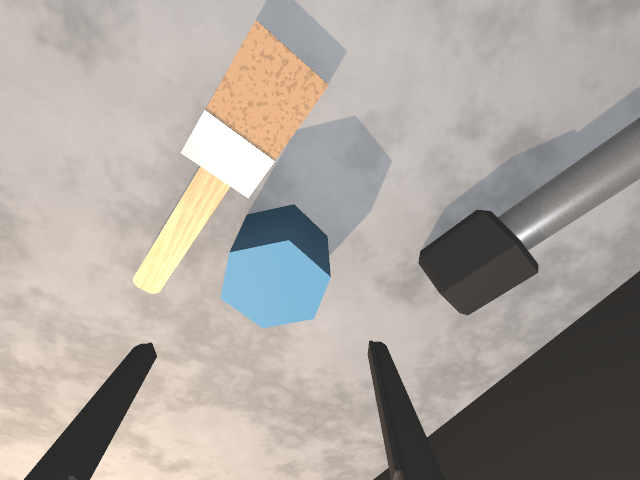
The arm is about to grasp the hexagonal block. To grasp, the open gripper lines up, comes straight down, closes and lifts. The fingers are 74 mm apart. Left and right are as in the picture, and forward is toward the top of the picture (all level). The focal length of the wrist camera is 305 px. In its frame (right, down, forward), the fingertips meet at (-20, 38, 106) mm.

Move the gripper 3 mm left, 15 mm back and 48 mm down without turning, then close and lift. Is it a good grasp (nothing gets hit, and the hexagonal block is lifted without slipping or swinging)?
No

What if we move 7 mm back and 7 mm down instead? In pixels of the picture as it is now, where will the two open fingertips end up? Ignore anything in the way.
(169, 346) and (363, 344)

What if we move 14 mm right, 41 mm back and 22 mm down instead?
(228, 370) and (383, 368)

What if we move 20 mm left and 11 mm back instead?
(106, 370) and (310, 368)

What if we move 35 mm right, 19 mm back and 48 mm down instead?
(275, 299) and (418, 298)
